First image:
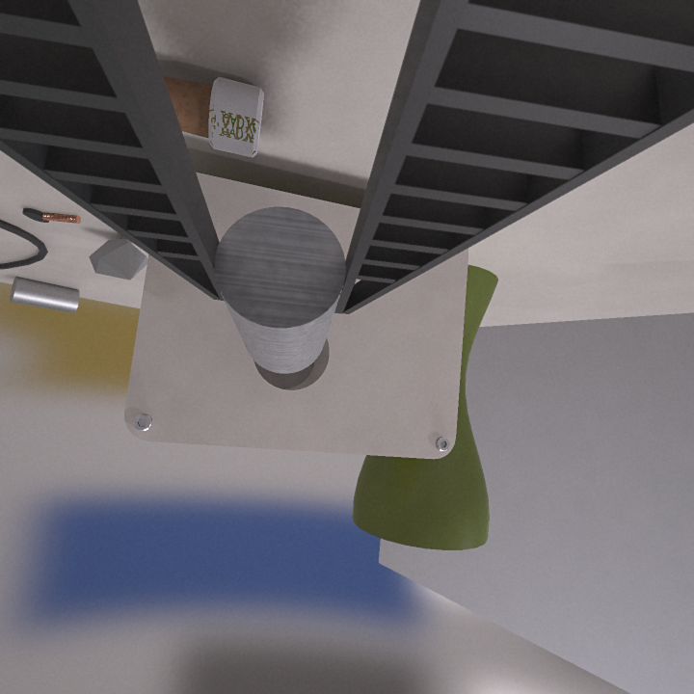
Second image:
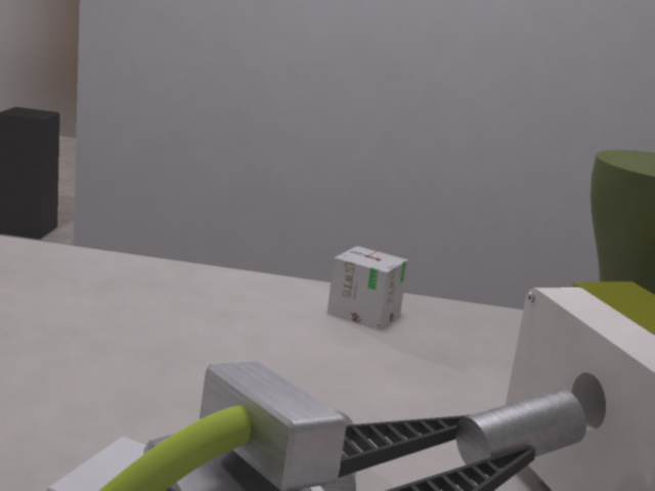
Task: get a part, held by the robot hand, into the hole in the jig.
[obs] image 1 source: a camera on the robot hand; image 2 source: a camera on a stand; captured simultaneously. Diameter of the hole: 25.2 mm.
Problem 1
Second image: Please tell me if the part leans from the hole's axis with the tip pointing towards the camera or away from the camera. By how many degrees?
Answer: away, 4°

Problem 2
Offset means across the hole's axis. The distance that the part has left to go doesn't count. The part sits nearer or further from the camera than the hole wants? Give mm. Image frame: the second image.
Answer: Nearer, 1.9 mm.

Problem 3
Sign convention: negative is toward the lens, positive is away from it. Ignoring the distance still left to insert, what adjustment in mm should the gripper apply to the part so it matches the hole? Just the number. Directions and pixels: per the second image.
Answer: 1.9

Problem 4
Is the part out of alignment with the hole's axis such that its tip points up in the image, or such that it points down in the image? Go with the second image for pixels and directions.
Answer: up

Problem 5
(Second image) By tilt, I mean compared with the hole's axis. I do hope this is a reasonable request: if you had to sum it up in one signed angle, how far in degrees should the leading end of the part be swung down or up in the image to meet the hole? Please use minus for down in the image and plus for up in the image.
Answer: -11°
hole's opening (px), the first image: (292, 351)
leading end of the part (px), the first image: (285, 333)
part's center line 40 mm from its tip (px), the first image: (282, 284)
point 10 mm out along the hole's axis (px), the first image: (297, 349)
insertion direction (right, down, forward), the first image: [-0.28, 0.08, 0.96]
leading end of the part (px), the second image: (566, 415)
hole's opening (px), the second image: (588, 401)
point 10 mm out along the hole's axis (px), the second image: (568, 402)
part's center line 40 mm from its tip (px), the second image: (491, 439)
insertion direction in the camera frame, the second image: [0.95, 0.01, 0.31]
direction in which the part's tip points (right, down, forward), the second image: [0.89, -0.16, 0.42]
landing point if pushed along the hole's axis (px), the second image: (592, 414)
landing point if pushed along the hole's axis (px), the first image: (279, 338)
